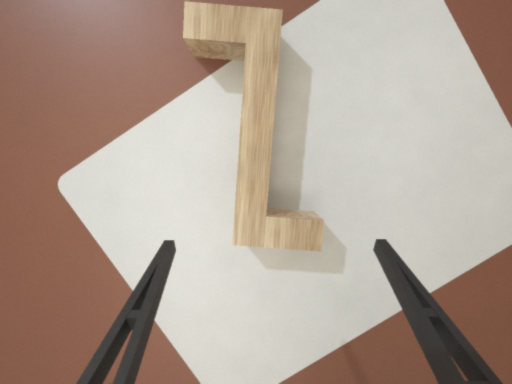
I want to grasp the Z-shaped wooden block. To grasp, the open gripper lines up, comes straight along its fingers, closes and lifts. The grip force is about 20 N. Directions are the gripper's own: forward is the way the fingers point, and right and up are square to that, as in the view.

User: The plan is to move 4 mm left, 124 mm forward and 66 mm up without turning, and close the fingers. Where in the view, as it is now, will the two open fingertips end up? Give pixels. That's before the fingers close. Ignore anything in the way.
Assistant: (200, 6) and (315, 7)

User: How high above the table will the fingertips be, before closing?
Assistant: 46 mm

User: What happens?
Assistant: The fingers miss it, and close on air.

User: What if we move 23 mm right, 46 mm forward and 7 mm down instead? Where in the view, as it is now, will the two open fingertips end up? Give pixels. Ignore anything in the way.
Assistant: (248, 190) and (386, 190)
